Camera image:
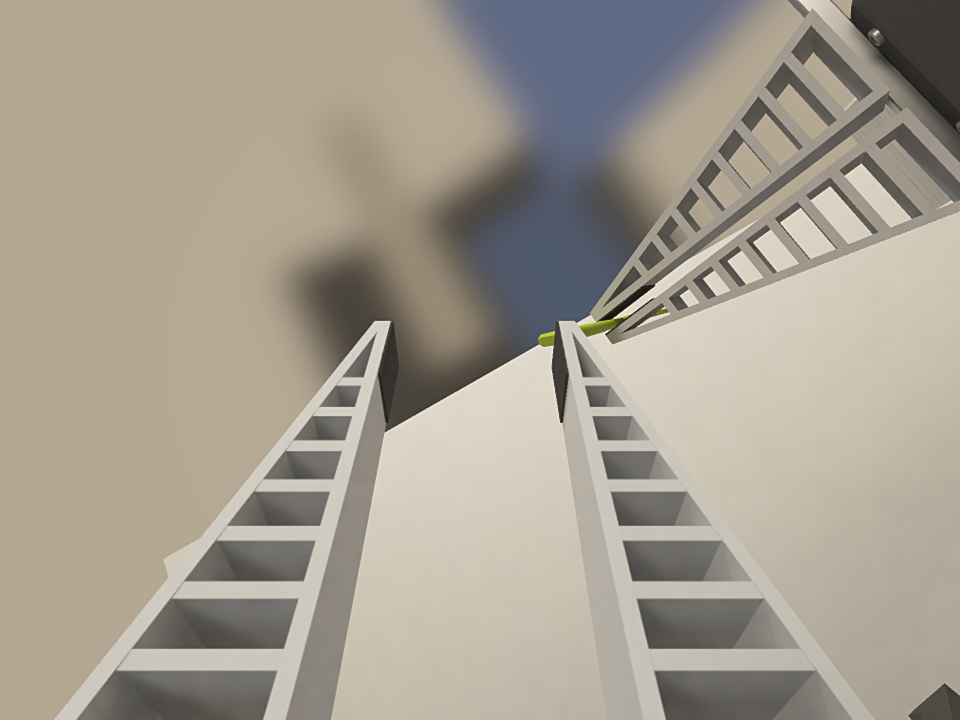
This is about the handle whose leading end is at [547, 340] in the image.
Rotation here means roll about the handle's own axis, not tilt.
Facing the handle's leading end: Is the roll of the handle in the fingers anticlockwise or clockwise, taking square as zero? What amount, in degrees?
27° clockwise
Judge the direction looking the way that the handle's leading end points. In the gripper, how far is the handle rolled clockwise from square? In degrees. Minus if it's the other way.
-27
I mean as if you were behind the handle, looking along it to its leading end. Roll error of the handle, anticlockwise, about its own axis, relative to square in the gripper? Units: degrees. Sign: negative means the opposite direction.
27
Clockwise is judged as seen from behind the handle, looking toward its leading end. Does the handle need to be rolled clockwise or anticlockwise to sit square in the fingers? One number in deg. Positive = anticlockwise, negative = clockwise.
-27
